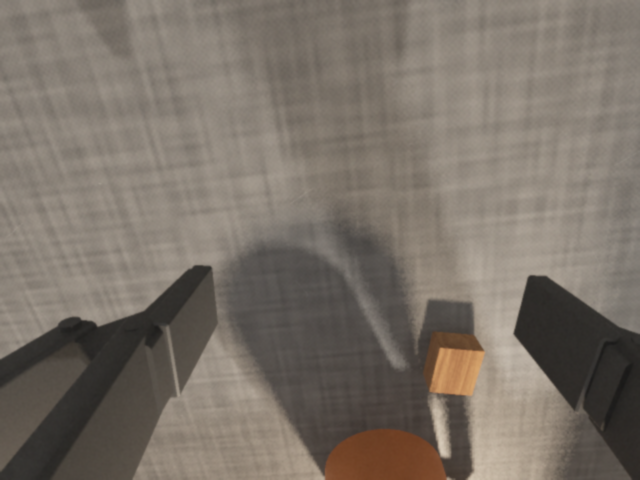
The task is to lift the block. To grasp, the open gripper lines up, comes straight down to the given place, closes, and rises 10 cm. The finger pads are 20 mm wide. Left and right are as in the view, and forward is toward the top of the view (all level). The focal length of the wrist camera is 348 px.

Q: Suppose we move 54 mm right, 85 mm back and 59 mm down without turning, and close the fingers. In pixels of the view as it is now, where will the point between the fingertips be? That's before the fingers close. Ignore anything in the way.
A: [443, 376]

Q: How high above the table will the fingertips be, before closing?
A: 4 mm

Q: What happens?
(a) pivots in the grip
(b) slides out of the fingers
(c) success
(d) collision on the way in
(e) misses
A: c
